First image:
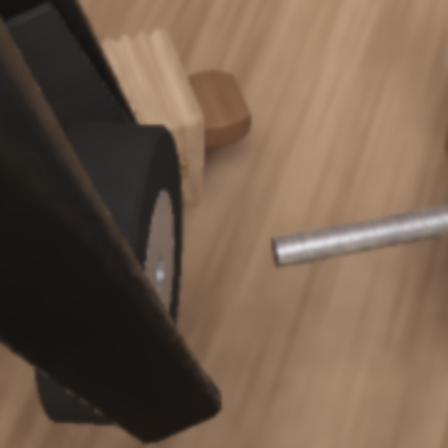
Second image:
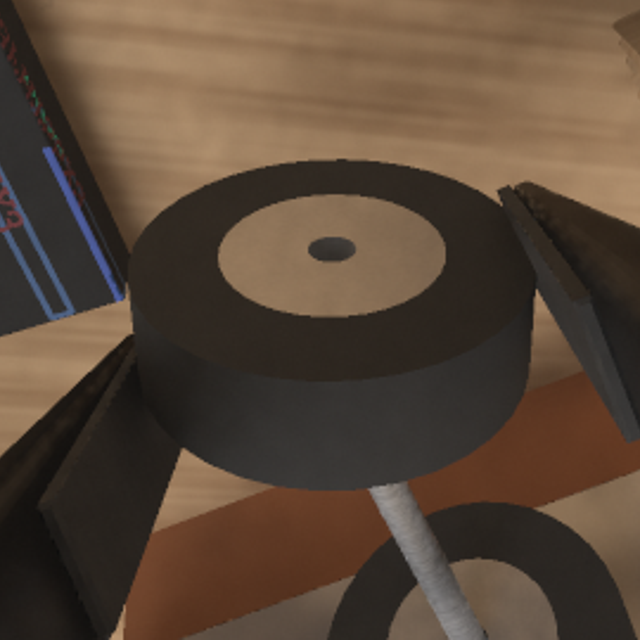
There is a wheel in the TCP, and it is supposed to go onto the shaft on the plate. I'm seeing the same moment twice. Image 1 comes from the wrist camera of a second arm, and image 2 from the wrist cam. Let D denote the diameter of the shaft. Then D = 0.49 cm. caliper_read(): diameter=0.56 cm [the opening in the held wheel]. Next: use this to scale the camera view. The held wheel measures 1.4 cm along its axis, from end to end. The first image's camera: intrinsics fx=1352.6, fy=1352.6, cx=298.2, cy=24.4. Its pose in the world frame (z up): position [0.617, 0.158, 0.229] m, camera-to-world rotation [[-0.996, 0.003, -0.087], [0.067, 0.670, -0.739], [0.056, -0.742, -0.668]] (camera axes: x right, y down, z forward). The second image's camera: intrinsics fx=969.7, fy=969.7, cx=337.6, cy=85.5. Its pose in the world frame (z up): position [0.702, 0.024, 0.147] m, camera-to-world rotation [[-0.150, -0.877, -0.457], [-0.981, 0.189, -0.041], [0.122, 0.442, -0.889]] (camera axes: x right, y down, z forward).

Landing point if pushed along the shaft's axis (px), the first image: [272, 251]
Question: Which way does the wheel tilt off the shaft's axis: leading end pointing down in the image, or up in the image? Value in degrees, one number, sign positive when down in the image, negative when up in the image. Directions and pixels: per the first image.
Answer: 14
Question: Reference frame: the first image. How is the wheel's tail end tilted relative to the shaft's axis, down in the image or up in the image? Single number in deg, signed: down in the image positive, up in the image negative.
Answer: -14
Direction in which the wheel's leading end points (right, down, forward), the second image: [0.01, 0.93, 0.38]
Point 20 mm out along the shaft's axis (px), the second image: [318, 353]
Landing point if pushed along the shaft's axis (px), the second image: [384, 447]
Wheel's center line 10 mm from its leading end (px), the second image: [332, 279]
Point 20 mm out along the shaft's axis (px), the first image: [150, 277]
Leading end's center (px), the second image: [334, 349]
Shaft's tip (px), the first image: [275, 253]
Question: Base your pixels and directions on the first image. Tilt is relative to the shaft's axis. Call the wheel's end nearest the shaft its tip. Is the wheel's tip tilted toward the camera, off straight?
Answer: Yes.
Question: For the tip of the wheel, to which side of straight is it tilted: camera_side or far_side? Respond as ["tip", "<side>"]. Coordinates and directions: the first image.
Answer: ["tip", "camera_side"]
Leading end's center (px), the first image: [159, 273]
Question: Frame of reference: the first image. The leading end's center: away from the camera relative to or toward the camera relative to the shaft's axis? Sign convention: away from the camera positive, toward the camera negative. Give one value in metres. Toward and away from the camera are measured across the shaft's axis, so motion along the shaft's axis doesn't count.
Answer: 0.0022
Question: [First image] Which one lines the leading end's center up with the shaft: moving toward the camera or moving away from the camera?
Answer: Toward
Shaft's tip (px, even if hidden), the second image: [374, 460]
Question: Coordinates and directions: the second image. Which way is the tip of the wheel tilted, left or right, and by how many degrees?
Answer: Left, 21 degrees
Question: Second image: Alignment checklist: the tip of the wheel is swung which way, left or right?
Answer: left
